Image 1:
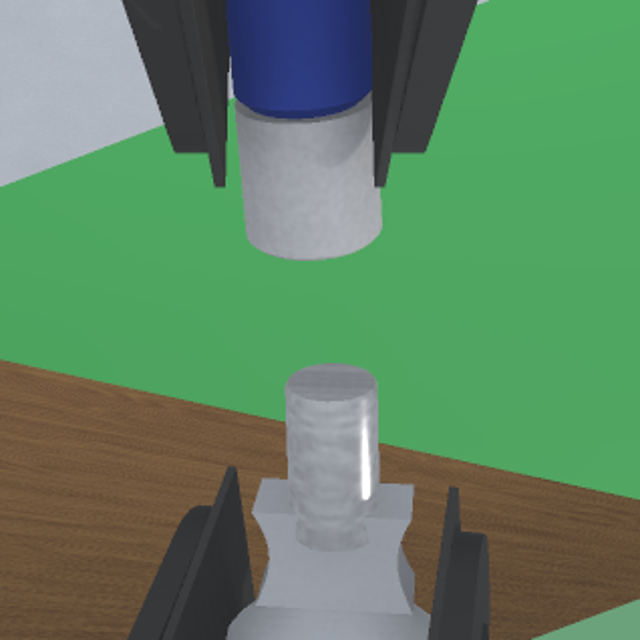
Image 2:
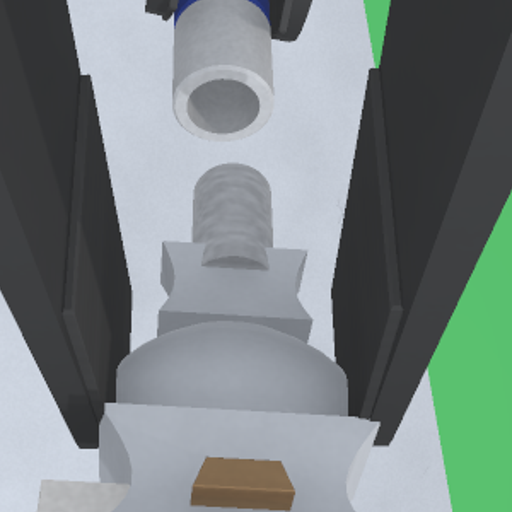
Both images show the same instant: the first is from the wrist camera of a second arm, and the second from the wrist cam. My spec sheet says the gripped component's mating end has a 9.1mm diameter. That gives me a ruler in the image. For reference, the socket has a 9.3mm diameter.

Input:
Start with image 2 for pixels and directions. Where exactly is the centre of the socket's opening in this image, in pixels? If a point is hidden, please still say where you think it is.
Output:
(223, 107)
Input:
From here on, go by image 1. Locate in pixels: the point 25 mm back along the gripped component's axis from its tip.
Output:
(337, 611)
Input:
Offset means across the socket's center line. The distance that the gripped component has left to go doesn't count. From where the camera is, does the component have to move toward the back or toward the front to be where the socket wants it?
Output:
back
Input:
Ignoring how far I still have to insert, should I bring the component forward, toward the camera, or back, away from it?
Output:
I should bring it back.
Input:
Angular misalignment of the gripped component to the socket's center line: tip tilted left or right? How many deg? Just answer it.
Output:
right, 2°
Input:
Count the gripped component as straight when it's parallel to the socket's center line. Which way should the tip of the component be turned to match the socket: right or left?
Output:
Left
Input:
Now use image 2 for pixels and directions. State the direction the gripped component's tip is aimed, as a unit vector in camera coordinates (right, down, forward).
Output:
[0.02, -0.77, 0.63]
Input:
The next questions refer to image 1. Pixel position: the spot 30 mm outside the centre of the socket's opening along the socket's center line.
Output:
(333, 495)
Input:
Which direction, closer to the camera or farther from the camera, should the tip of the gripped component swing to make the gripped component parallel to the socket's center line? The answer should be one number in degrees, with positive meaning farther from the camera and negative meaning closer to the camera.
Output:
-8
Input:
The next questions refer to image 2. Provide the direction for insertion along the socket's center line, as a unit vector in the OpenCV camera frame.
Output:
[0.01, -0.85, 0.52]
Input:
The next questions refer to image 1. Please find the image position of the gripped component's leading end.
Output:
(331, 381)
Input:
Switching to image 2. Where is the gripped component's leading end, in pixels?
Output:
(232, 192)
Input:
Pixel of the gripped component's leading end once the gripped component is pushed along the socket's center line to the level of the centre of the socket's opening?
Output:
(230, 98)
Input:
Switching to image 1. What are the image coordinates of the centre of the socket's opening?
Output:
(314, 231)
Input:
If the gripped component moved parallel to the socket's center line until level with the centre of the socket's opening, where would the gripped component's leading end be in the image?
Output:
(320, 238)
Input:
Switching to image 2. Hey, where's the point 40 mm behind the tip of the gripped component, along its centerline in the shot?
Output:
(233, 478)
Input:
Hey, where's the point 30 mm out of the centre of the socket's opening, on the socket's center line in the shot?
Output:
(225, 299)
